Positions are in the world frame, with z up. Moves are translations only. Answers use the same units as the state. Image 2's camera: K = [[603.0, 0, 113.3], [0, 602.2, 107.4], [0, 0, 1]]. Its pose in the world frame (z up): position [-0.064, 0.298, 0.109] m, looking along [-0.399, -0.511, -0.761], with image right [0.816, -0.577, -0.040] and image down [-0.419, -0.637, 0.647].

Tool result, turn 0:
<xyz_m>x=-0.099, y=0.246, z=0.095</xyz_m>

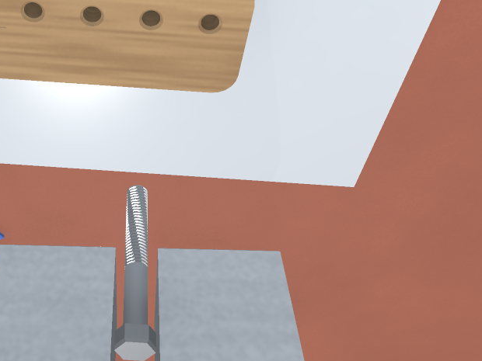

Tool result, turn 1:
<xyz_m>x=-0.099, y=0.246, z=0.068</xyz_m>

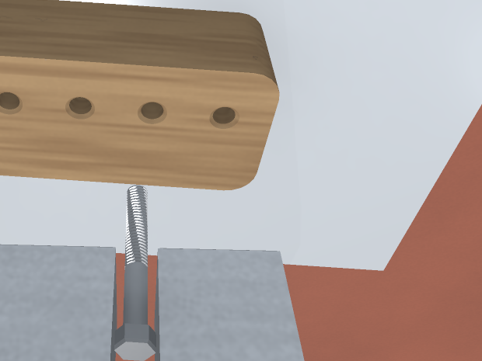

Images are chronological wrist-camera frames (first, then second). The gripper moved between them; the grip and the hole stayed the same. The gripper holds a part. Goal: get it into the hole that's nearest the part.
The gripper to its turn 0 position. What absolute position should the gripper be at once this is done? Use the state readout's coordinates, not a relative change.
x=-0.099, y=0.246, z=0.095

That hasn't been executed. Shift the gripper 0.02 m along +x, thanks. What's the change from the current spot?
x=0.020, y=0.000, z=0.000
